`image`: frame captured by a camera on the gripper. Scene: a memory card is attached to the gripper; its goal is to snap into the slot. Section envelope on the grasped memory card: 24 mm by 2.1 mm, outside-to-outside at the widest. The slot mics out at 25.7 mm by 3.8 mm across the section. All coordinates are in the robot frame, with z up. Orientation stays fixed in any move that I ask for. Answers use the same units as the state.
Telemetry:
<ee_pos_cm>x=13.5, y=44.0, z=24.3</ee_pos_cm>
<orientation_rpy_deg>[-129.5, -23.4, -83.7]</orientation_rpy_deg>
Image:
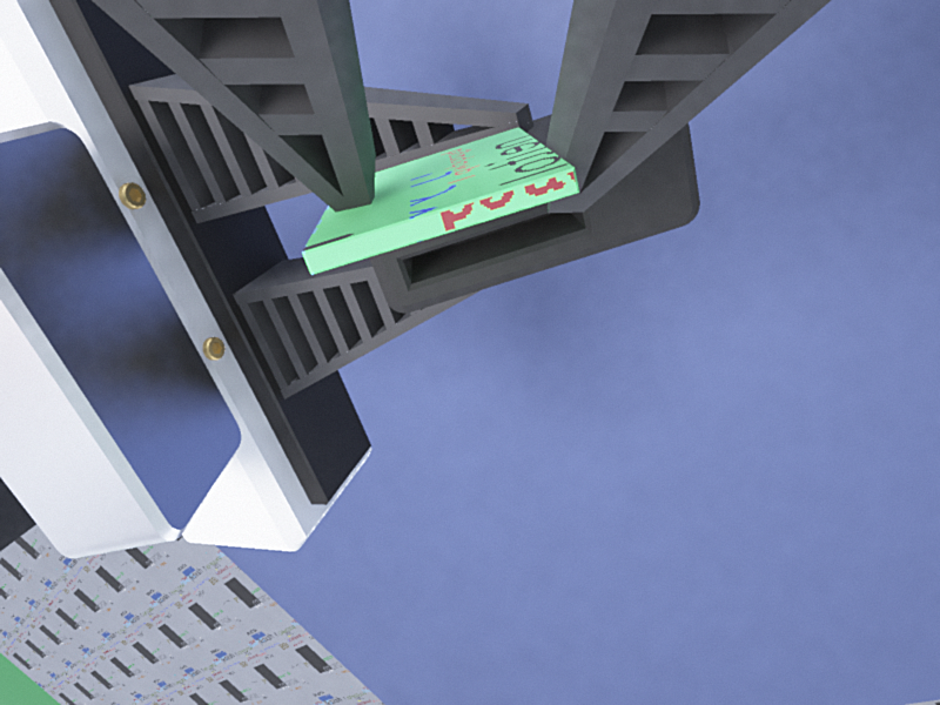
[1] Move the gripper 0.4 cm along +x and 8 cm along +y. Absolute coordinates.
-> x=13.9, y=52.0, z=24.3
